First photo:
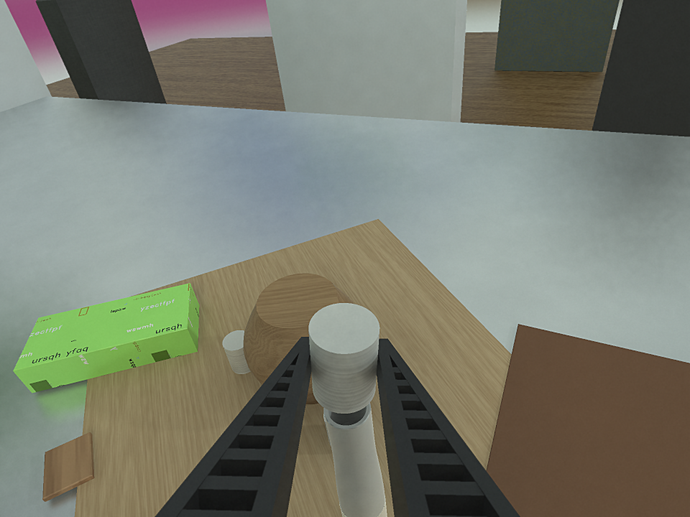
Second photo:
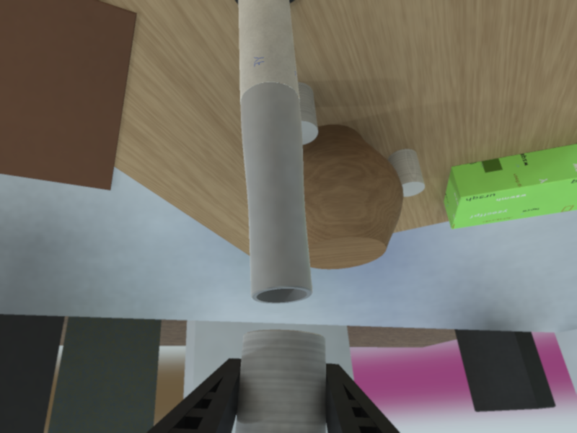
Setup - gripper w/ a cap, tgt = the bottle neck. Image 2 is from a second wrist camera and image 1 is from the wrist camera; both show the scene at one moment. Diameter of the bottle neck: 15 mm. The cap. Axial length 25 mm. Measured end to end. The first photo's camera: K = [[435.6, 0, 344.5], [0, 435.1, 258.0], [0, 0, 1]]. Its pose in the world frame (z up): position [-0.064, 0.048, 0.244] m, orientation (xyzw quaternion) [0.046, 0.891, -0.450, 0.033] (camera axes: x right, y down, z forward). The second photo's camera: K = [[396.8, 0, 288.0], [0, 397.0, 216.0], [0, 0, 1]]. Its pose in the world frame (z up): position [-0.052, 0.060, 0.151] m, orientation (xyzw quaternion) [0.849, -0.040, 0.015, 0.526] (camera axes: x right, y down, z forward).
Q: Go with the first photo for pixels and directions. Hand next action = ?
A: Tilt the cap's back end 6° left, pivoting on its leading end. Move the cap 1.0 mm toward the camera. Then guide it straight on.
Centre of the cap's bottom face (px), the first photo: [344, 386]
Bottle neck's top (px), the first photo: [347, 407]
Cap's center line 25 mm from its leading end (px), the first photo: [344, 327]
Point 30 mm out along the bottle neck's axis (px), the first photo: [336, 342]
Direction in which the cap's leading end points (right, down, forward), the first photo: [0.00, 0.81, 0.59]
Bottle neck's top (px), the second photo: [281, 296]
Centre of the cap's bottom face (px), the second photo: [284, 337]
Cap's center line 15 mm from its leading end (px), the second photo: [281, 408]
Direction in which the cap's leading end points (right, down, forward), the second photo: [0.04, -0.90, 0.44]
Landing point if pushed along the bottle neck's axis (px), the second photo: [282, 297]
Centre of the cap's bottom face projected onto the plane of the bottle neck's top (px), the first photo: [347, 405]
